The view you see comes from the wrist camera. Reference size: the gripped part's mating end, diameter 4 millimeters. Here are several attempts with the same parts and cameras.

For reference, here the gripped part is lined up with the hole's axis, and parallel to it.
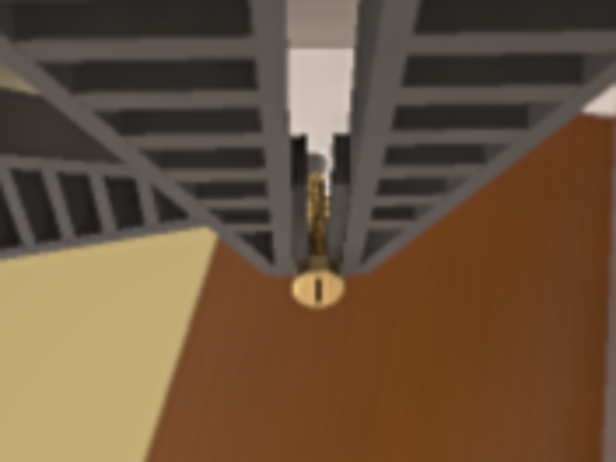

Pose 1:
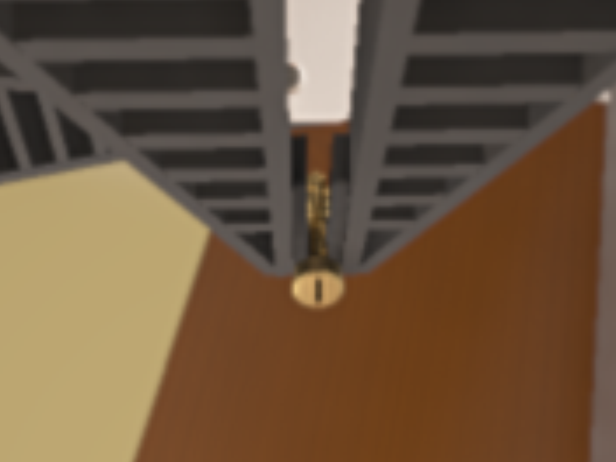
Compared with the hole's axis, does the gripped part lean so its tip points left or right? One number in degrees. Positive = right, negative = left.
0

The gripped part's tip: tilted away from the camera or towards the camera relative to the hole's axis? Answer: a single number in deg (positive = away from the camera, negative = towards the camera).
0

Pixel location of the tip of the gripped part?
(314, 182)

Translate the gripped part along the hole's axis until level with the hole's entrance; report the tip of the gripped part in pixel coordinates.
(310, 69)

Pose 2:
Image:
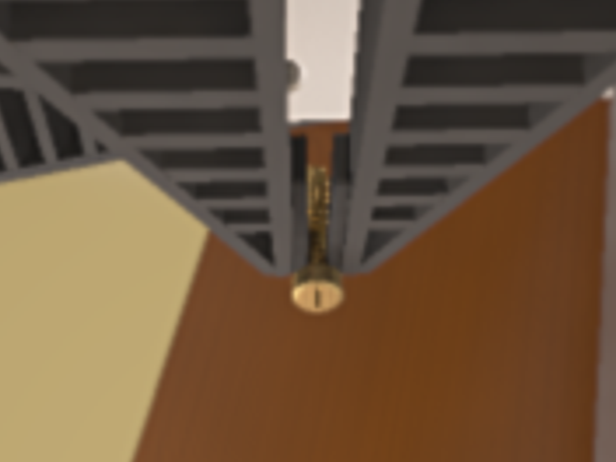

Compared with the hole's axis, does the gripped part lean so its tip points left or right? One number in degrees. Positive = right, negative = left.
1

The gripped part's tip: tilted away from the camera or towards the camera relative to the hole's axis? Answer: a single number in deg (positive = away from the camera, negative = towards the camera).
-8

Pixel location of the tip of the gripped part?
(314, 174)

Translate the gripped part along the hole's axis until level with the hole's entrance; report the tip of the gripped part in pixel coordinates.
(311, 89)

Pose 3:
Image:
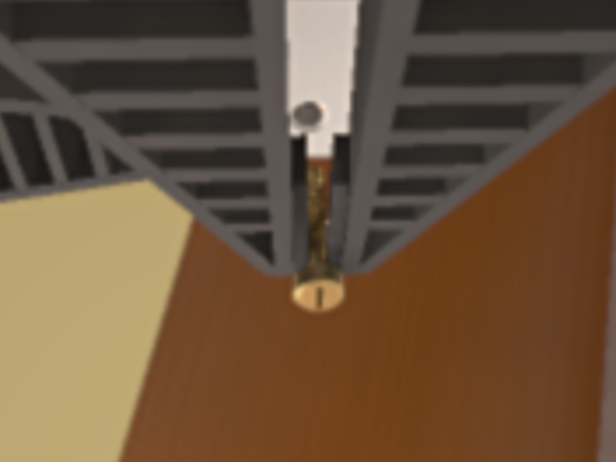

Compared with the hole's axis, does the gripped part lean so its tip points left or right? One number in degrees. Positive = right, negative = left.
-2

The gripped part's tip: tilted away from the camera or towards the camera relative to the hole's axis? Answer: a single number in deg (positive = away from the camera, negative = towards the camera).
-3

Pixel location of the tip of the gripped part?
(310, 175)

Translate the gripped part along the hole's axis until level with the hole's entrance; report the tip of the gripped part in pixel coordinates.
(309, 130)
